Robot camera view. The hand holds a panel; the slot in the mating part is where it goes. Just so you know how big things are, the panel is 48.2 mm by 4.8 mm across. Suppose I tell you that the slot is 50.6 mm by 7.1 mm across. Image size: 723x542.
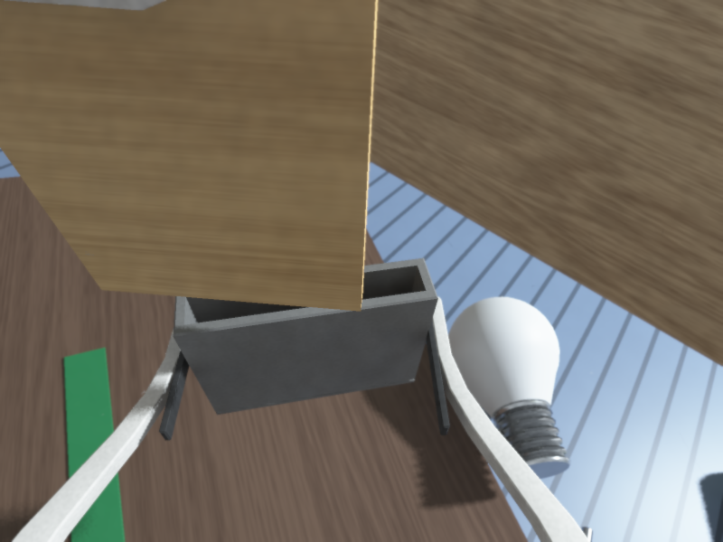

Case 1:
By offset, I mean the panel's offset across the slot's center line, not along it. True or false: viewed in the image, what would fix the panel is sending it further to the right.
True
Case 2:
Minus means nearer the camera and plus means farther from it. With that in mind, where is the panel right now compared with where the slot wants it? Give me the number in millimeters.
-3.1 mm
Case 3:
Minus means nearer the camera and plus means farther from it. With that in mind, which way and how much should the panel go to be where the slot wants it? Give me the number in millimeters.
+3.1 mm
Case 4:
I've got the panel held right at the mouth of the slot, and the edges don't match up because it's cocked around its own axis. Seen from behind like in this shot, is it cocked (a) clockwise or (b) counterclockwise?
a
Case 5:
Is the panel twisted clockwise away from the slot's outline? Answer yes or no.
Yes
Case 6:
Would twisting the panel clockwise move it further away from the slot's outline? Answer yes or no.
Yes
